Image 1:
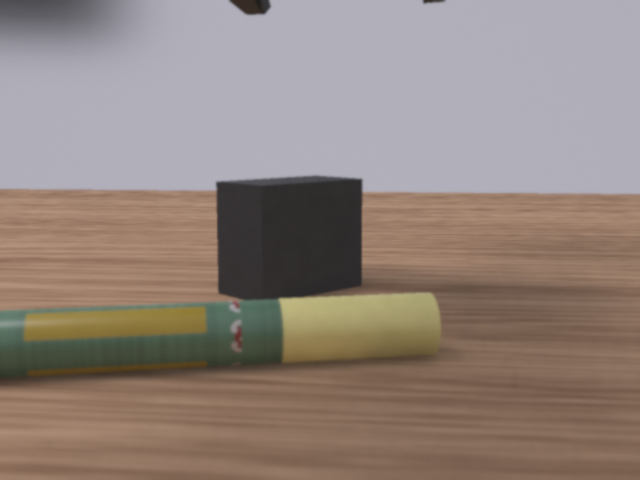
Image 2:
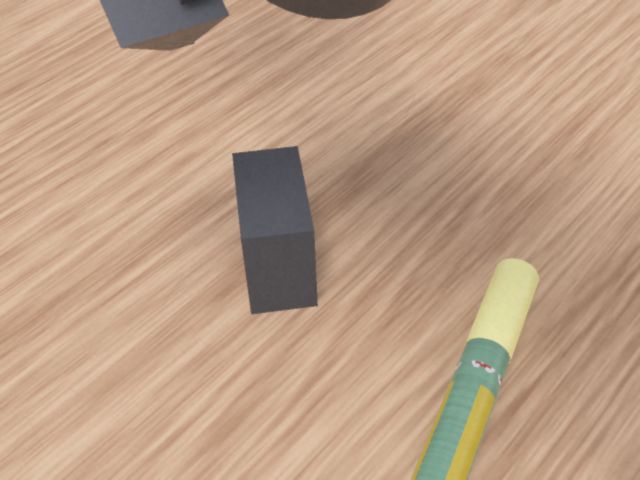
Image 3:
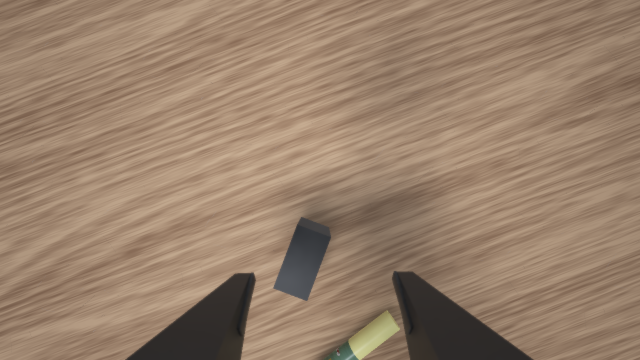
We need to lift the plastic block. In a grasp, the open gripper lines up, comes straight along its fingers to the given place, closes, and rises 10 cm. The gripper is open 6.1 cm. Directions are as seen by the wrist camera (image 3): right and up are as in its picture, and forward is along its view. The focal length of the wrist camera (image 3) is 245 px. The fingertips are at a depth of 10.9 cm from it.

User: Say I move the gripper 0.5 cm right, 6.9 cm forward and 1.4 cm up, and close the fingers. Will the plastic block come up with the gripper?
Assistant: No.

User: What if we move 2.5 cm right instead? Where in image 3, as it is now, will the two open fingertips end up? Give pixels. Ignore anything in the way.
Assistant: (310, 276) and (448, 274)
